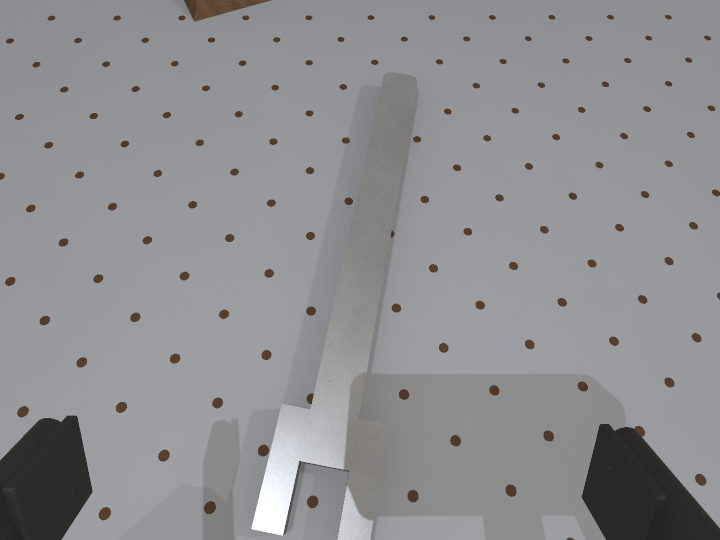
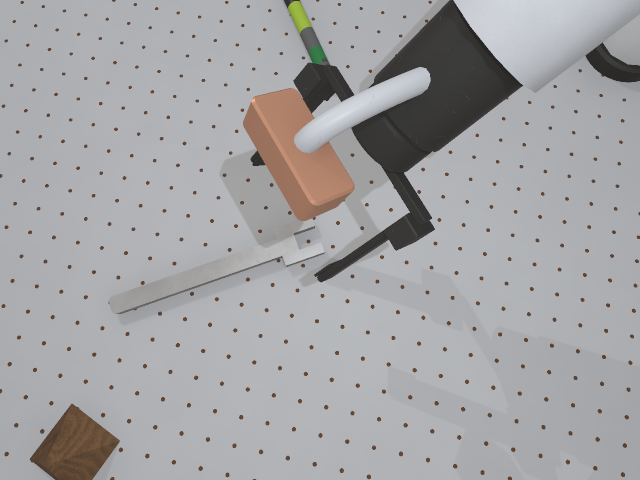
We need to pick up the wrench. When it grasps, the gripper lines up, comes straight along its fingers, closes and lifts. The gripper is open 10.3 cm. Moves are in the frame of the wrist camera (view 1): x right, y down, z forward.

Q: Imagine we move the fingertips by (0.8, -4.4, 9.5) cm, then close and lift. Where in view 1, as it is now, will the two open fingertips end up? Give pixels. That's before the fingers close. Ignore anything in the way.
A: (241, 253) and (496, 260)

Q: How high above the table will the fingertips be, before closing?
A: 1.4 cm

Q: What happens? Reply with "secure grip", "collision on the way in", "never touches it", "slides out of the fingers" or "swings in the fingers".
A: secure grip
